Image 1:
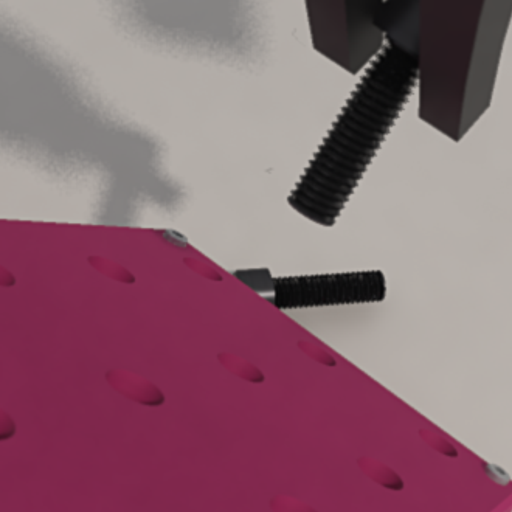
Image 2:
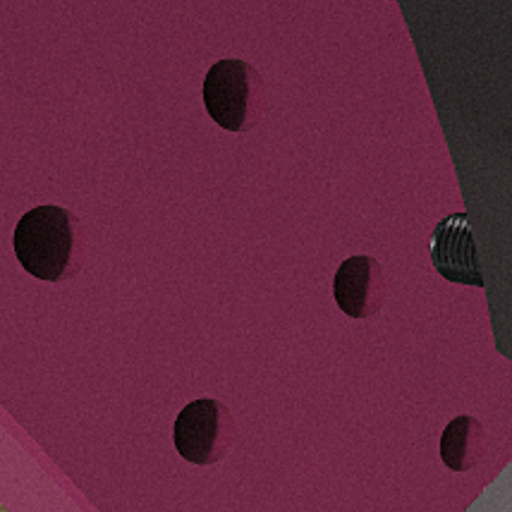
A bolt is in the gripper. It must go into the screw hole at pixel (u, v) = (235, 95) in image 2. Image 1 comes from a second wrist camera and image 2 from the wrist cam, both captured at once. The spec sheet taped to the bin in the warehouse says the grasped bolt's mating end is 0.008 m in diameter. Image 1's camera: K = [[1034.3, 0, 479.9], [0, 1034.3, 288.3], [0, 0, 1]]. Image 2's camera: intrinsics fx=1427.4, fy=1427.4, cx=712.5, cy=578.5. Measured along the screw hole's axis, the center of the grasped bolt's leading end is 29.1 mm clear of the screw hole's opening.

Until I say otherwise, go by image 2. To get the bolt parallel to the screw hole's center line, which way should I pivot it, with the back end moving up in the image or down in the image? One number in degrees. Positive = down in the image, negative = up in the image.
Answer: +1
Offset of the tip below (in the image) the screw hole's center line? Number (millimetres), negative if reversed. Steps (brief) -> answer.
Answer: Tip at [457, 247], screw hole at [235, 95]
Gap along the axis ≈ 29.1 mm
Pushed straight in, it lands at [314, 227]
Its miss has a component of 124.3 px down in the image
Scale that way ≈ 8.48 px/mm
Offset = 124.3 / 8.48 = 14.7 mm
=> +14.7
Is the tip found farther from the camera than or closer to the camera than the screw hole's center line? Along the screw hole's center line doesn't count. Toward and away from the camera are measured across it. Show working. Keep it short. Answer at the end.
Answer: Image 2: tip at [457, 247], screw hole at [235, 95]
Image 1: tip at [309, 212], screw hole at [135, 387]
Let g be the gap along the axis, d the offset away from image 2's camera, and s the offset downward in image 2
s ≈ 14.7 mm
In image 2 it looks 22.9 mm out along the axis: 0.5 g + 0.87 d - 0.07 s = 22.9
In image 1 it looks 33.1 mm out along the axis: 0.92 g + 0.36 d + 0.16 s = 33.1
Solving: g = 29.2 mm, d = 10.7 mm
=> Farther
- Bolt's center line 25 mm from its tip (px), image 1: [399, 64]
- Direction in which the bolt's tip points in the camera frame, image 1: [-0.54, 0.82, 0.20]
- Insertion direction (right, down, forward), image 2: [-0.73, -0.24, 0.64]
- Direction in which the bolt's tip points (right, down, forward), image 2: [-0.71, -0.23, 0.67]
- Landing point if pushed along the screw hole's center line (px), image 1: [212, 377]
